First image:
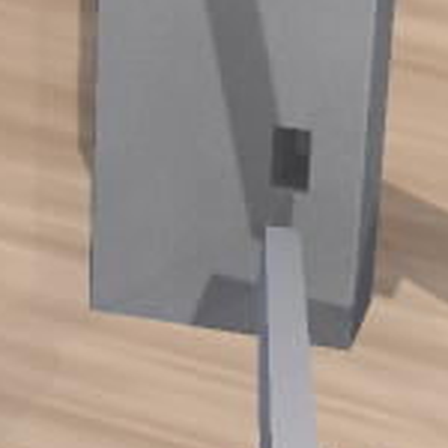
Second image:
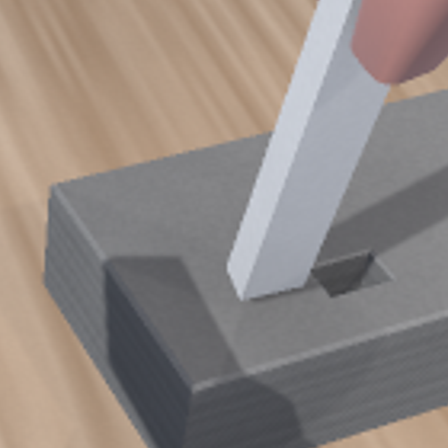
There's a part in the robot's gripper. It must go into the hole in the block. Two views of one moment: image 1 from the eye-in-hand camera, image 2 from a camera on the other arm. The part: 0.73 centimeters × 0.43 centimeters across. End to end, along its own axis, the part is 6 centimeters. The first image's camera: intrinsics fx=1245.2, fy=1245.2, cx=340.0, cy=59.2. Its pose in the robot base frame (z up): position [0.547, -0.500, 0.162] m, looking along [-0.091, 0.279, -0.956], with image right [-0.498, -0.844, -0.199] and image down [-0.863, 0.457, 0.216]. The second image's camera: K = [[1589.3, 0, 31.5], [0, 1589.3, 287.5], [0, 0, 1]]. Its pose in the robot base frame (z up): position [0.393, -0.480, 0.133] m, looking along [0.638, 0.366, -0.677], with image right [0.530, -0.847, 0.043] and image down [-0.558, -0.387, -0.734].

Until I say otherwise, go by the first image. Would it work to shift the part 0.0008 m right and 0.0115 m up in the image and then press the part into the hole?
Not yet. Swing the part's tail end 15° left and 6° up in the image, pivoting on its tip. Roll it 5° counterclockwise, as seen from its tail end. Then make that move, and push it straight in.

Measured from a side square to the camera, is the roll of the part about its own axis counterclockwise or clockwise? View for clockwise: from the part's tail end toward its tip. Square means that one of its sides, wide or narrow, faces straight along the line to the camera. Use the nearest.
Clockwise
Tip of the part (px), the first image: (278, 254)
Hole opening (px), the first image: (289, 159)
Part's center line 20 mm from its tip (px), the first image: (282, 338)
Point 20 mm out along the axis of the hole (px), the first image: (245, 212)
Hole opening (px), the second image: (351, 272)
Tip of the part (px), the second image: (265, 276)
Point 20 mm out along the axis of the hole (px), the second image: (386, 127)
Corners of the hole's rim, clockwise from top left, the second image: (309, 267), (369, 250), (393, 277), (332, 295)
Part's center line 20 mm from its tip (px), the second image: (307, 169)
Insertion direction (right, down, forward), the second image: [-0.04, 0.73, 0.68]
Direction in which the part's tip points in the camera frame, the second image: [-0.08, 0.51, 0.85]
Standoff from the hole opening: 0.0031 m
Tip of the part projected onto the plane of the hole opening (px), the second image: (260, 297)
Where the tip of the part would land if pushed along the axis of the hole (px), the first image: (284, 245)
